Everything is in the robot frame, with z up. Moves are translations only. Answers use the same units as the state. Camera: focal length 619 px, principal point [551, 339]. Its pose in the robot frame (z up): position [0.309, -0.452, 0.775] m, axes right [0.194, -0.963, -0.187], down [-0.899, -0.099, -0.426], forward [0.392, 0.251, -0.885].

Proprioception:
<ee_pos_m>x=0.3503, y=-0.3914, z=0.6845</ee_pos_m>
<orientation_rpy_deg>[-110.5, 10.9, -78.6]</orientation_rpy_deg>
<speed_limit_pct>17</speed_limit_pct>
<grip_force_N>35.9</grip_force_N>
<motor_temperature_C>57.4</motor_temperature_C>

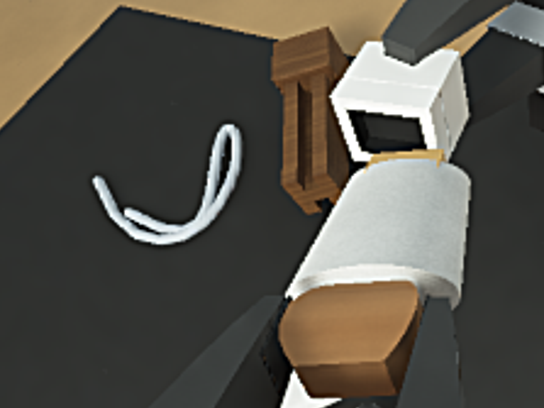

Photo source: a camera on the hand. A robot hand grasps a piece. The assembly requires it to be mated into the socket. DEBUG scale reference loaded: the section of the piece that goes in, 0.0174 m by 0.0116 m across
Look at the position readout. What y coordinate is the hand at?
-0.3914 m

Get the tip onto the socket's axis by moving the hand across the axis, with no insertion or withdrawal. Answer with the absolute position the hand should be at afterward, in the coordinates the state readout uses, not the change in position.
x=0.3511, y=-0.3837, z=0.6893

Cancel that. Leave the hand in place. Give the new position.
x=0.3503, y=-0.3914, z=0.6845
